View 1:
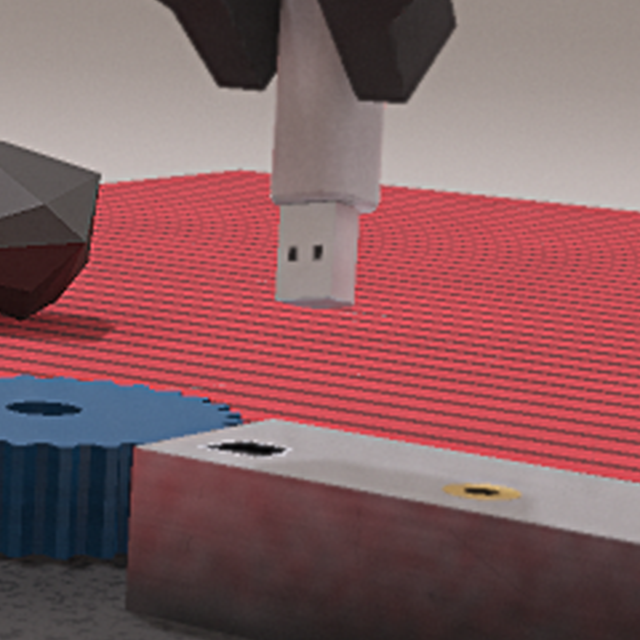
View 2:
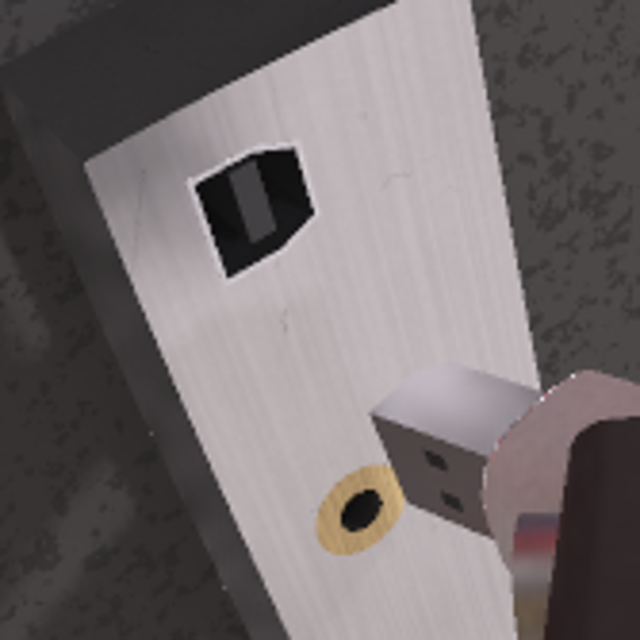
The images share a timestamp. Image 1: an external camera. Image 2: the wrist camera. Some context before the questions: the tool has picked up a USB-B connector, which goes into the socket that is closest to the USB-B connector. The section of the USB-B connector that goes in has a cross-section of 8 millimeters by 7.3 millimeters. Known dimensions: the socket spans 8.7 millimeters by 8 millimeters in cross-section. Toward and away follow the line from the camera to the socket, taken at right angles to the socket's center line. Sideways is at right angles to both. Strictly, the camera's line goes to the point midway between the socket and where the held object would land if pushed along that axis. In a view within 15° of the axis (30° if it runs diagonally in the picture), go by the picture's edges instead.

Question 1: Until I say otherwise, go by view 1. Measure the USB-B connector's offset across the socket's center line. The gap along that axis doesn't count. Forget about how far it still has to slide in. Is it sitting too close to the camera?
Yes
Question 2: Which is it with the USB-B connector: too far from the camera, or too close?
Too close to the camera, 5 mm.
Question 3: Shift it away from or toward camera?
Away
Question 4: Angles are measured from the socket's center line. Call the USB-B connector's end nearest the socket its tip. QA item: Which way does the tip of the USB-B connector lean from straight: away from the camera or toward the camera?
The tip leans 16° toward the camera.
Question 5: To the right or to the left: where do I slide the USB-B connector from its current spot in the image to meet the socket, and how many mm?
To the left, 7 mm
